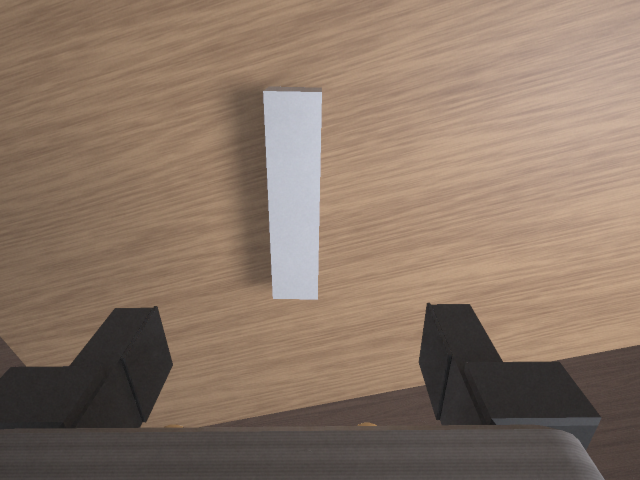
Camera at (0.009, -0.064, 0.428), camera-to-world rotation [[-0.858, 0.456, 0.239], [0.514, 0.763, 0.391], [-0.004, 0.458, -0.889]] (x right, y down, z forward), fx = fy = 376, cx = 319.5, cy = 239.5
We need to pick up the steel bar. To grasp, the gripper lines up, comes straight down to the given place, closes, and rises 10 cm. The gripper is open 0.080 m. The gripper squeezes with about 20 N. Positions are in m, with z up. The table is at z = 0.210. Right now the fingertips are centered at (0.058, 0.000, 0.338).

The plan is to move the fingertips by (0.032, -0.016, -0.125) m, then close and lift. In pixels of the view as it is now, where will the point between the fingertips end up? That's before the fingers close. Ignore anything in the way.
(248, 198)

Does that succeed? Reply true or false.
false

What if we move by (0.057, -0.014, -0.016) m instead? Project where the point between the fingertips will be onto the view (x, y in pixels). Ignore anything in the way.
(146, 341)

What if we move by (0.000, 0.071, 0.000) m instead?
(393, 457)

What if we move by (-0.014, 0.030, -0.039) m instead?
(365, 307)

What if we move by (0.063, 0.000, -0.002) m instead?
(144, 401)

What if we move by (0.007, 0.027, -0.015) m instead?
(318, 362)

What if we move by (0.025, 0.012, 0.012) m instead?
(244, 418)

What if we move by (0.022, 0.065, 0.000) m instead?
(335, 467)

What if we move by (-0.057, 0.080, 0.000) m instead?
(547, 420)
